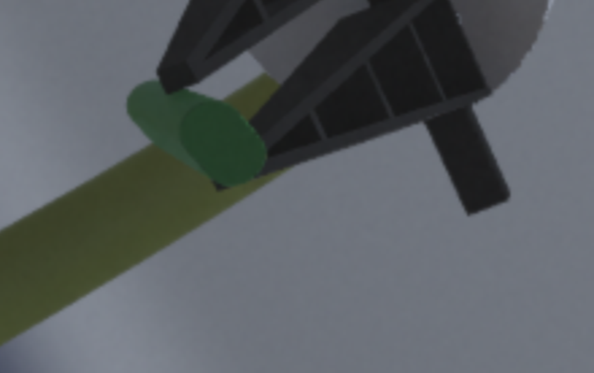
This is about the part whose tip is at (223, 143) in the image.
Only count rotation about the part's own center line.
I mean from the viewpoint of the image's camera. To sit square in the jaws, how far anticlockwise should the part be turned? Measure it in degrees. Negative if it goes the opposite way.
-13
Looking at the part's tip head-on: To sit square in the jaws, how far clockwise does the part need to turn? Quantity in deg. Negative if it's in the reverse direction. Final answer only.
+13
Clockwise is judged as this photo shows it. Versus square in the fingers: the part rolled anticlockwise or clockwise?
anticlockwise
